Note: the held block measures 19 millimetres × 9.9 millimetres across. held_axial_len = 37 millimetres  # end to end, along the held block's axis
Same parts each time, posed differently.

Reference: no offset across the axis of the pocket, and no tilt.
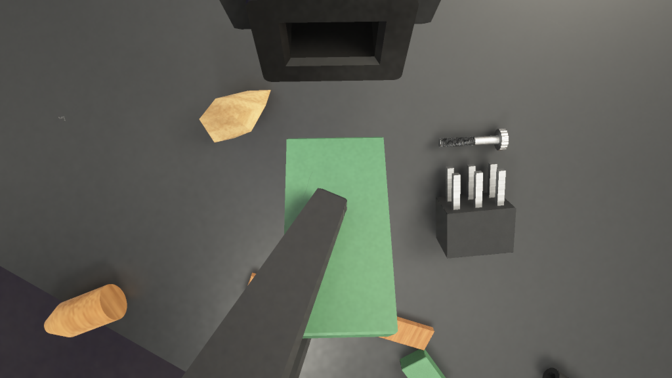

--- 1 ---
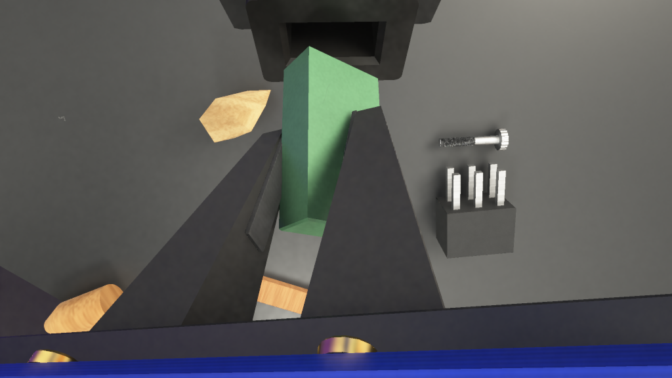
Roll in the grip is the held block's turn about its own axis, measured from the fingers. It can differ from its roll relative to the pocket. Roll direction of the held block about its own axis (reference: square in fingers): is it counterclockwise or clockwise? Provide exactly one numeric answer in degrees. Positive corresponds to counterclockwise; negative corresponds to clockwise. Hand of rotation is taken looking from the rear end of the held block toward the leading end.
+31.1
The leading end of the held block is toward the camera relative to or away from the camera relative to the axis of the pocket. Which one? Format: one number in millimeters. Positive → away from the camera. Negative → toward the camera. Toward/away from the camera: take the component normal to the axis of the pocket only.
0
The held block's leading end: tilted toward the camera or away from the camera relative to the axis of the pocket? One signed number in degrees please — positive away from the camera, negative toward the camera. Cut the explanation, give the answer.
-2.8
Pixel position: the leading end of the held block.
x=331, y=72
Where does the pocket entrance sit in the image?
x=332, y=45
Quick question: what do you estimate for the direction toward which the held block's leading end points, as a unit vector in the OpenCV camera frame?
[-0.01, -0.94, 0.33]

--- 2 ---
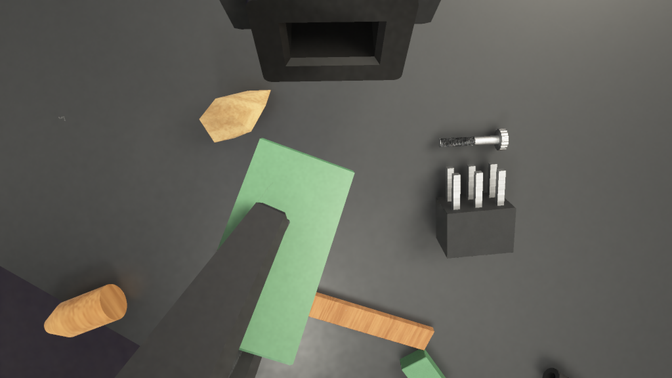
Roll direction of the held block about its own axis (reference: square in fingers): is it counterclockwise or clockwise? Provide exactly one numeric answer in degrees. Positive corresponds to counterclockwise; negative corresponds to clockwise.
-12.6
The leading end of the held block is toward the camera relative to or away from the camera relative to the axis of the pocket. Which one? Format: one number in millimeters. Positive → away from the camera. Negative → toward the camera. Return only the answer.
-1
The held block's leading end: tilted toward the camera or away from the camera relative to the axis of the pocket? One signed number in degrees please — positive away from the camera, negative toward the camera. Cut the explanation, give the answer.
-9.7
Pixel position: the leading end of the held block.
x=306, y=160
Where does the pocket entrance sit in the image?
x=332, y=45
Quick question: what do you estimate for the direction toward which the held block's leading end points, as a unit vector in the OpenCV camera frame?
[0.31, -0.93, 0.22]

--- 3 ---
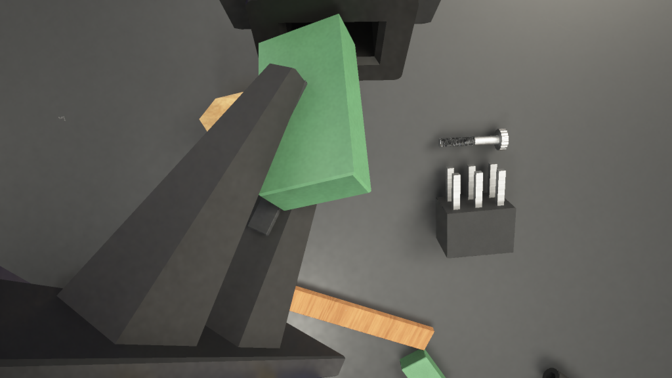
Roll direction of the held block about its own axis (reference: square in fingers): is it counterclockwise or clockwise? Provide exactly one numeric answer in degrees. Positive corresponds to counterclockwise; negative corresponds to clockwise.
0.0
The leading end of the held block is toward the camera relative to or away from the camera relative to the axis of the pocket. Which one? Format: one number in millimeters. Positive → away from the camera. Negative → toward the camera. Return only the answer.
-3
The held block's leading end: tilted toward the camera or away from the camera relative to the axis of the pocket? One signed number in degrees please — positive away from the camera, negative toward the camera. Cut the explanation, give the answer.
+1.0
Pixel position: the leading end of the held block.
x=307, y=42
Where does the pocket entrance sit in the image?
x=332, y=45
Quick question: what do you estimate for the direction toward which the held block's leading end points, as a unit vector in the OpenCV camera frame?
[-0.07, -0.92, 0.39]

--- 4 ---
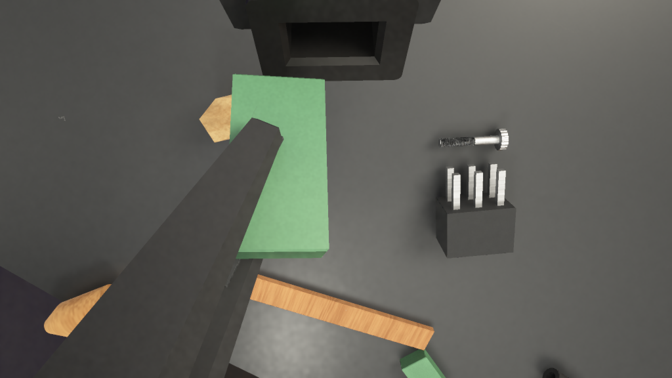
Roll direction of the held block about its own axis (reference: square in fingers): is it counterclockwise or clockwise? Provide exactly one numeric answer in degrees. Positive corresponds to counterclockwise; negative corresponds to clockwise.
-8.5
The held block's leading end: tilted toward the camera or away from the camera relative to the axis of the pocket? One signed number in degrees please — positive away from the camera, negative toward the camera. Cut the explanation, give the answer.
-5.2
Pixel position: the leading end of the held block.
x=279, y=87
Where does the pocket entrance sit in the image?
x=332, y=45
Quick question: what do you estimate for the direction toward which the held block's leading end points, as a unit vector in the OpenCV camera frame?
[-0.03, -0.96, 0.29]

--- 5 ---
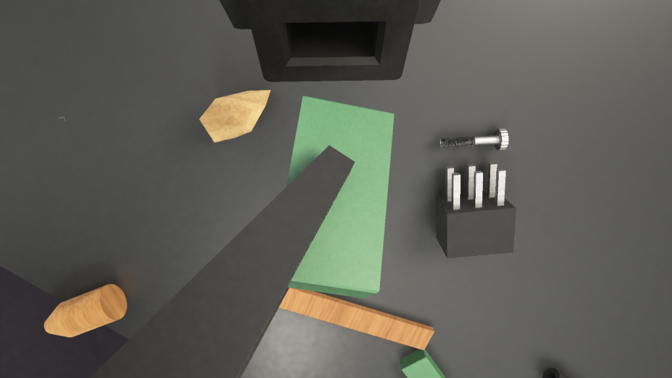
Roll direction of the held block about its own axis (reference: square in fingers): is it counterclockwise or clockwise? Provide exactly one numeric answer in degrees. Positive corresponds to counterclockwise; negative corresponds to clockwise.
0.0
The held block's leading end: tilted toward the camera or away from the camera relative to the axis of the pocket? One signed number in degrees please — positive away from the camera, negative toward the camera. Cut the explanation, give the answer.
-0.4
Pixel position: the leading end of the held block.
x=345, y=115
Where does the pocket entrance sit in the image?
x=332, y=45
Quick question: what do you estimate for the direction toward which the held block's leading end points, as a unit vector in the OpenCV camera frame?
[0.12, -0.92, 0.37]

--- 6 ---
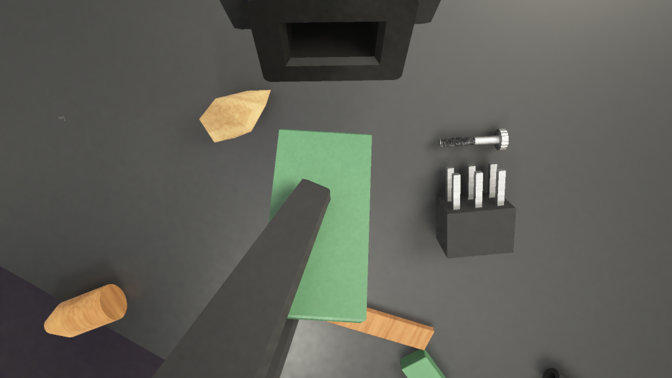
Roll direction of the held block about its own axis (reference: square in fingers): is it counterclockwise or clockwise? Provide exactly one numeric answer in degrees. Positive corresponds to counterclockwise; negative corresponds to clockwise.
-0.1
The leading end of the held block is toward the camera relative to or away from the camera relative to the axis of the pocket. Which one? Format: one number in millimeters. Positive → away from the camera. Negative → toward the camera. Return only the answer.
+3
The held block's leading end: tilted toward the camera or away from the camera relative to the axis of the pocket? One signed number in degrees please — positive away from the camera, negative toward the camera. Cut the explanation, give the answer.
-2.8
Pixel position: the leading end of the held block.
x=325, y=141
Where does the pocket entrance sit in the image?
x=332, y=45
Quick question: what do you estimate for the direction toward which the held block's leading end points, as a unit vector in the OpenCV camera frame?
[0.06, -0.94, 0.33]

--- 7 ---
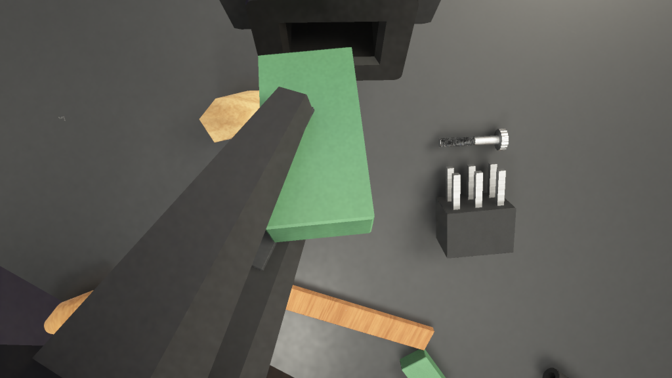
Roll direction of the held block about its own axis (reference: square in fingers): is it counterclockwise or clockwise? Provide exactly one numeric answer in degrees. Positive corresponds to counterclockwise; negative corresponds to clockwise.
-8.1
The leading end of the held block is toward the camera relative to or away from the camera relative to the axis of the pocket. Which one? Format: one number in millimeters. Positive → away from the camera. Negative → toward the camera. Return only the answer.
-4
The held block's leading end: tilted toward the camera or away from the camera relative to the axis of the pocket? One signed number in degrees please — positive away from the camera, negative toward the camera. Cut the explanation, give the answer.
-0.8
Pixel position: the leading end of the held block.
x=306, y=65
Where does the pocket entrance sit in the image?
x=332, y=45
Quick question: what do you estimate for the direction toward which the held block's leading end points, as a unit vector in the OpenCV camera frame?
[-0.09, -0.93, 0.36]
